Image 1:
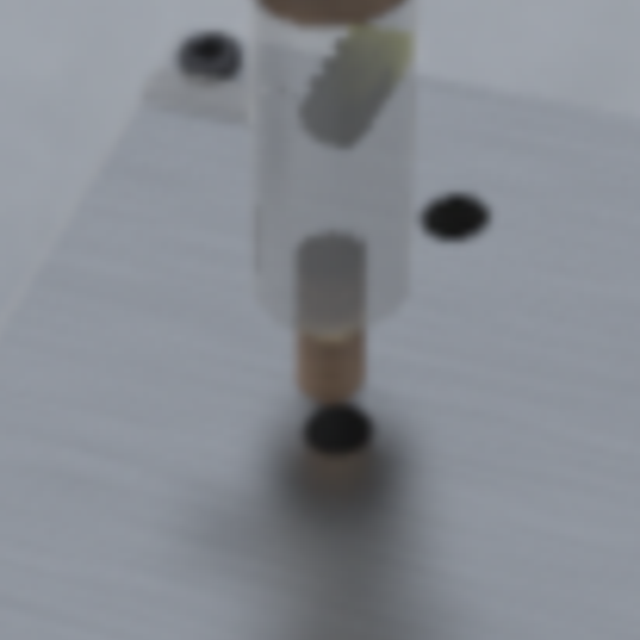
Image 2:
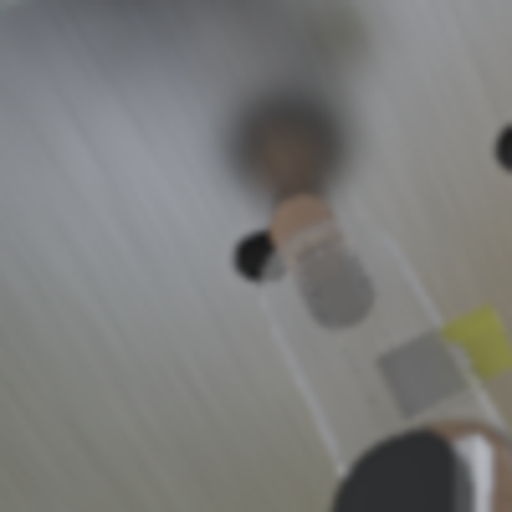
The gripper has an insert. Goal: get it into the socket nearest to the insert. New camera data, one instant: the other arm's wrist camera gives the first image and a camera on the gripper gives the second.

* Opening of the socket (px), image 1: [338, 429]
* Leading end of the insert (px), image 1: [330, 380]
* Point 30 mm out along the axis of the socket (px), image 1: [330, 157]
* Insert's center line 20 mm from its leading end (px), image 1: [332, 185]
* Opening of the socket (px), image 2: [265, 256]
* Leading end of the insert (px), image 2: [300, 221]
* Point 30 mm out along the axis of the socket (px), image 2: [328, 473]
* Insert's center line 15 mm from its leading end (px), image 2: [348, 312]
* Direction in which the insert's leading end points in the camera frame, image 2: [-0.39, -0.58, 0.72]
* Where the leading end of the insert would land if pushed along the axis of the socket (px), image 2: [299, 217]
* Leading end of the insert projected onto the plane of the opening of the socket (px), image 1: [330, 386]
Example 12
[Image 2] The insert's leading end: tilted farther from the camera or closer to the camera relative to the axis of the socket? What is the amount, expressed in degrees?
1 deg farther
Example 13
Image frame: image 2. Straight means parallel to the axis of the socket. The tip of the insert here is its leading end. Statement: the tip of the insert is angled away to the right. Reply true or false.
false
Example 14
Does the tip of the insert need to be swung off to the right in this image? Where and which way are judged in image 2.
Yes.
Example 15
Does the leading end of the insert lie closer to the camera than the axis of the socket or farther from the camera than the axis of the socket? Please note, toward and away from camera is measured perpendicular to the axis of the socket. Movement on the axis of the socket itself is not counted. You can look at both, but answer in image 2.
Closer
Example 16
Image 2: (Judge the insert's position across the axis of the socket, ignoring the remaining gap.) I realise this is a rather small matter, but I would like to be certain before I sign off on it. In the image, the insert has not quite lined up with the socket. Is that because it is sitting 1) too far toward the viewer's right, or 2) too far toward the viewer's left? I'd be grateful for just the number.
1
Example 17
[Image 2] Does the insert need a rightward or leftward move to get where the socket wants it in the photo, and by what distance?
Leftward, 3.9 mm
